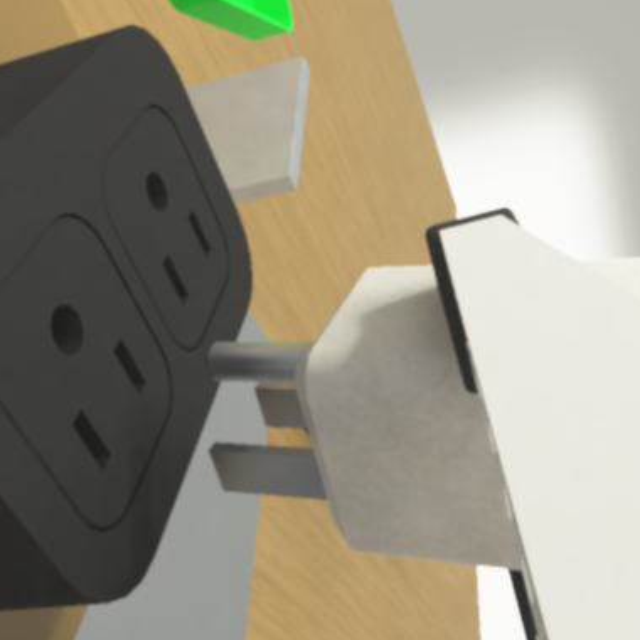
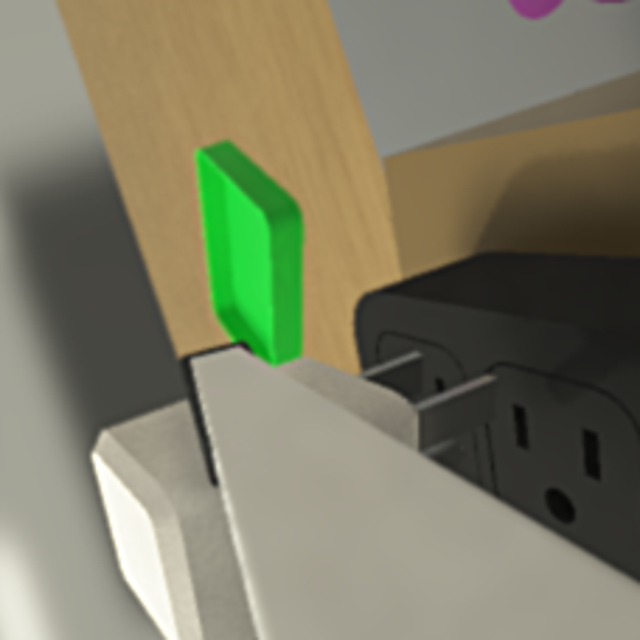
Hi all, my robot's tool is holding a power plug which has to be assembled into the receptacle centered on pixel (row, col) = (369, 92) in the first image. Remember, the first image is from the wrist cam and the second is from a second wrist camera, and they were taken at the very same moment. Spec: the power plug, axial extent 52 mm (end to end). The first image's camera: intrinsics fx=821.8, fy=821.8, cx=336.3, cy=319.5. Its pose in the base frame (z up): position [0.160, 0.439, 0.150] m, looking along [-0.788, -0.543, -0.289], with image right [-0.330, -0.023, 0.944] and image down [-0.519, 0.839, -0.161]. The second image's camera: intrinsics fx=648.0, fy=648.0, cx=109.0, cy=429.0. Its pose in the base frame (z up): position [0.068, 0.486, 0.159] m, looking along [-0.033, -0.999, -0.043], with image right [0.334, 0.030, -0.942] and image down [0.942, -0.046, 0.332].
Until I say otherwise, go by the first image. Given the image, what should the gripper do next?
Tilt the power plug's rear end 9° toward the top of the picture and 7° to the far side, pivoting on its leading end. Turn it 7° counterclockwise, as seen from its rear end. Move the power plug 6.2 mm toward the top of the picture and 11.1 mm to the near side. Then guide it straight in.
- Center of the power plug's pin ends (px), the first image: [228, 401]
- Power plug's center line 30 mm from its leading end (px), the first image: [465, 409]
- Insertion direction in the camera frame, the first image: [-0.94, 0.16, 0.29]
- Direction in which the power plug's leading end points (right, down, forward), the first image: [-0.91, 0.01, 0.40]
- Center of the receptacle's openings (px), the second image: [556, 471]
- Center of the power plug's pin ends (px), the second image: [454, 415]
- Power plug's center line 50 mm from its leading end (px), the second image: [150, 543]
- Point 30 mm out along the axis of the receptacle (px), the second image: [367, 541]
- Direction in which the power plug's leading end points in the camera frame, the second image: [0.91, -0.34, 0.23]
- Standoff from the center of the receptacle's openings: 11.1 mm
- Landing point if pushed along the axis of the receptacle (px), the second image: [523, 390]
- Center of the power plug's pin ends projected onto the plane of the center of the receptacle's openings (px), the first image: [149, 412]
